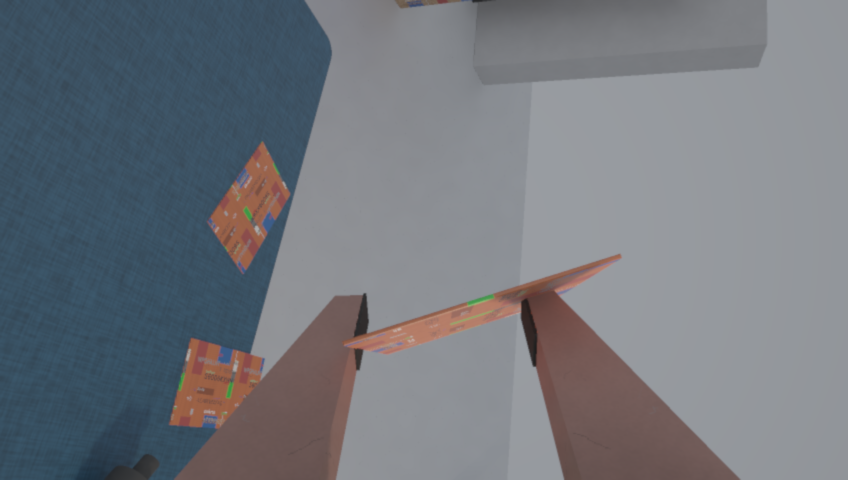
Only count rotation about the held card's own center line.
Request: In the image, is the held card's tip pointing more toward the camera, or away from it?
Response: Away
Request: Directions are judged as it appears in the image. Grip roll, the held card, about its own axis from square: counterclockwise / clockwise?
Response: Counterclockwise
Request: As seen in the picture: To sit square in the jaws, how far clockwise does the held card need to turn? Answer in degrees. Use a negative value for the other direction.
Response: 16
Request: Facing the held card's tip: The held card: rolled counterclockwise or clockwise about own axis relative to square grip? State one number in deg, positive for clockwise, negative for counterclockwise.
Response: 16
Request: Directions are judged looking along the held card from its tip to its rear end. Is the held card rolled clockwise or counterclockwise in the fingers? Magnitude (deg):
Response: Clockwise, 16°
